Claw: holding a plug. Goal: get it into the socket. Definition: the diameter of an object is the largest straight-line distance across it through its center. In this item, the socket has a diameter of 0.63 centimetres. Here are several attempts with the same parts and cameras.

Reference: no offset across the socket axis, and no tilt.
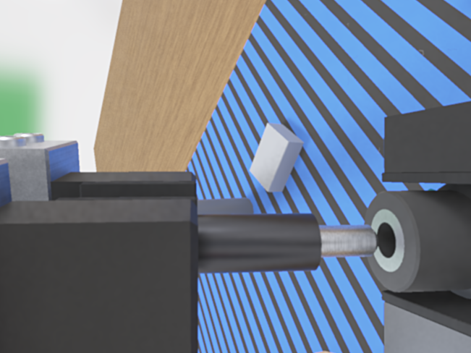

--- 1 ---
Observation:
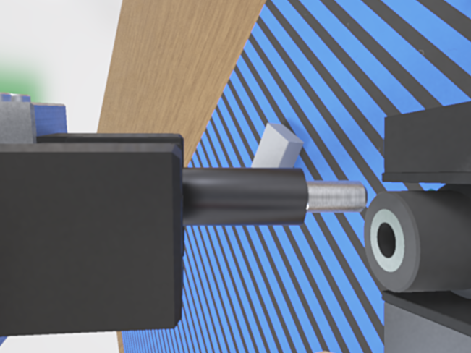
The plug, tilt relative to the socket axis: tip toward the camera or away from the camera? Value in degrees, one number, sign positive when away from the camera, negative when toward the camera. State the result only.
-2

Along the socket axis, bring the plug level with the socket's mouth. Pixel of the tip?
(389, 196)

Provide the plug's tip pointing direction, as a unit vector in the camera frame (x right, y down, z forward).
[1.00, 0.00, 0.04]

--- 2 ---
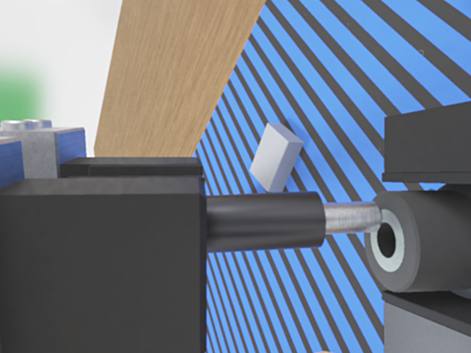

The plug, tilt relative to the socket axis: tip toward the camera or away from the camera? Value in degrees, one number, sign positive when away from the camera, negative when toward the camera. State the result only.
-2

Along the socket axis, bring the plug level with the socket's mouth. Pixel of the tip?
(385, 216)

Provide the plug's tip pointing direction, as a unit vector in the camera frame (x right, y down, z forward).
[1.00, -0.04, 0.05]

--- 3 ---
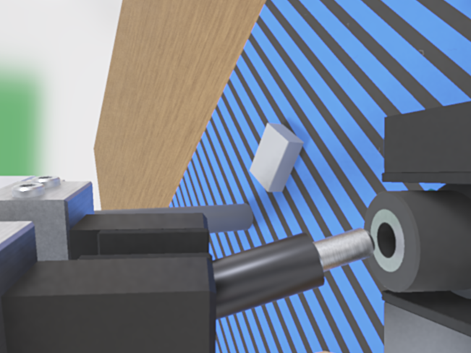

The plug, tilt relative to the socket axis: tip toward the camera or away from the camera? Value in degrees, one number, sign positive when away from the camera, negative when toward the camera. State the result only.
-4

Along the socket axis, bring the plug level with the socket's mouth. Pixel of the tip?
(379, 240)

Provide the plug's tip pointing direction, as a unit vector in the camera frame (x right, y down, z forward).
[0.96, -0.28, 0.06]

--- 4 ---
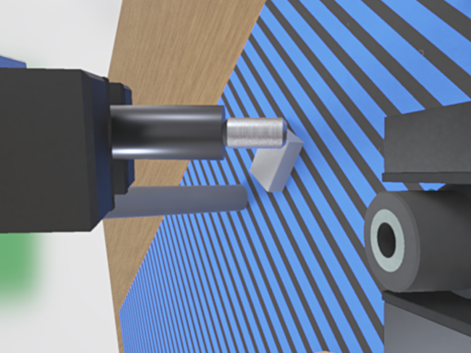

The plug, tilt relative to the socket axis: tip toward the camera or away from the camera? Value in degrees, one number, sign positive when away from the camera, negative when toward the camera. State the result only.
-10

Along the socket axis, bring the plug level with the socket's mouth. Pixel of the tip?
(381, 133)

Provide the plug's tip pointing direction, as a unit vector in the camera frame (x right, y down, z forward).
[1.00, 0.02, -0.10]

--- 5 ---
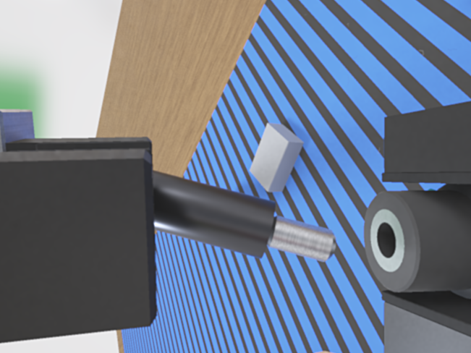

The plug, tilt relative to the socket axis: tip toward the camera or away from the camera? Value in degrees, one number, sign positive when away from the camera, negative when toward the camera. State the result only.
-5

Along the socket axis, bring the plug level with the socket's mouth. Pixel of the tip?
(393, 245)

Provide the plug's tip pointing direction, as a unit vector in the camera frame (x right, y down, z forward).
[0.97, 0.25, -0.06]
